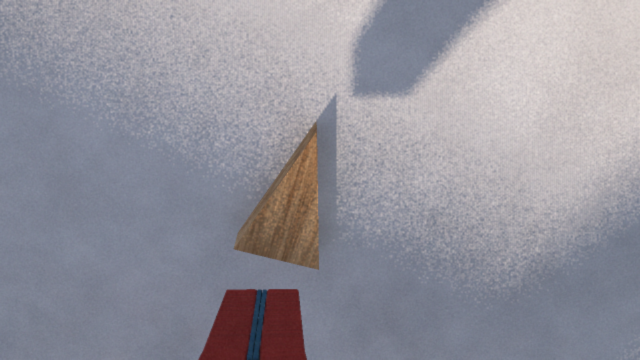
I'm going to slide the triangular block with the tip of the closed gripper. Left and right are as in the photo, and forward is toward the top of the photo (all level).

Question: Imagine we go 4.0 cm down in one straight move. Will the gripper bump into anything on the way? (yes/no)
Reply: no
